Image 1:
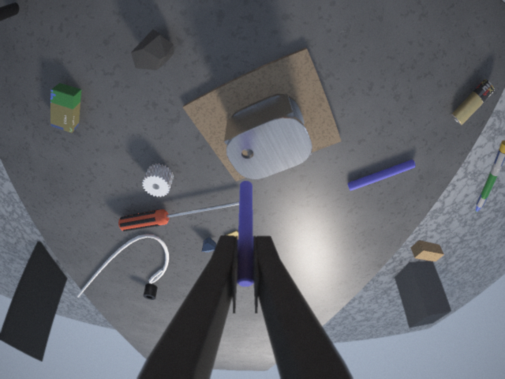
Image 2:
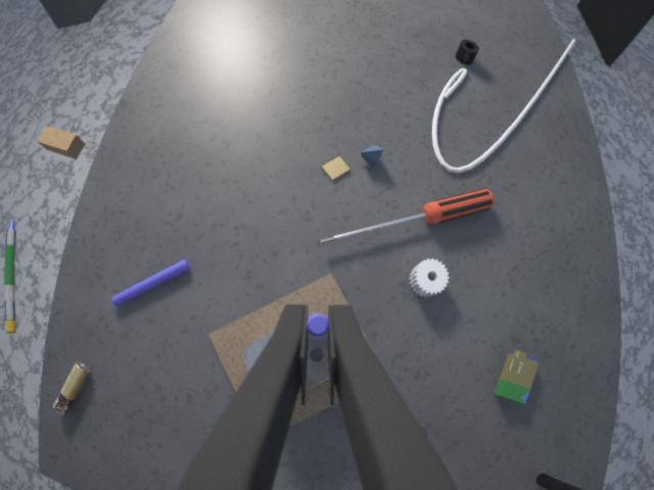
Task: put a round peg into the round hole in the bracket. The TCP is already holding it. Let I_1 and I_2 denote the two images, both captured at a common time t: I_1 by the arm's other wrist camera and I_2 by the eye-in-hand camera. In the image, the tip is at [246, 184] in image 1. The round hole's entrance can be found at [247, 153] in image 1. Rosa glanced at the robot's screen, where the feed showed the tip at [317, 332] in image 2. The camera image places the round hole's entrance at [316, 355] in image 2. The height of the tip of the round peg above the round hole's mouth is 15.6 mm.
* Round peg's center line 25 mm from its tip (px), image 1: [245, 212]
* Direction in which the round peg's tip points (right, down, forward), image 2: [-0.03, 0.28, 0.96]

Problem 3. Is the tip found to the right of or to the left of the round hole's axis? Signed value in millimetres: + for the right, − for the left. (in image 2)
+1

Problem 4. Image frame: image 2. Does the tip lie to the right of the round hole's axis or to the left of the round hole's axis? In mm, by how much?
1 mm right
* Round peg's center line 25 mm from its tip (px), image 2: [317, 330]
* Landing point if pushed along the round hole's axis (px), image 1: [246, 169]
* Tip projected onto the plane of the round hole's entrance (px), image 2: [317, 332]

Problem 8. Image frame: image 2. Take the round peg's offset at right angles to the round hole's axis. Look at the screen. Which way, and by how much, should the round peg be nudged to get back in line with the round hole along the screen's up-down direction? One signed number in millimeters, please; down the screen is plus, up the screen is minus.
+14 mm

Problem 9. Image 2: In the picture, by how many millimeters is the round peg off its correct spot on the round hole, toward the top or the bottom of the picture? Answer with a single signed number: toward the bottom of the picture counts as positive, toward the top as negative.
-14 mm
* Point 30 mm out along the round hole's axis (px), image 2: [316, 357]
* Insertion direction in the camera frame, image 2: [-0.03, 0.28, 0.96]
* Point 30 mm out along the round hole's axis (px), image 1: [247, 183]

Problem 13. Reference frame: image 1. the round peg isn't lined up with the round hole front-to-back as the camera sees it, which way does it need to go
forward, toward the camera

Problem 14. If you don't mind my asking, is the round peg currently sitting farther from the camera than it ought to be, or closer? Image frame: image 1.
farther
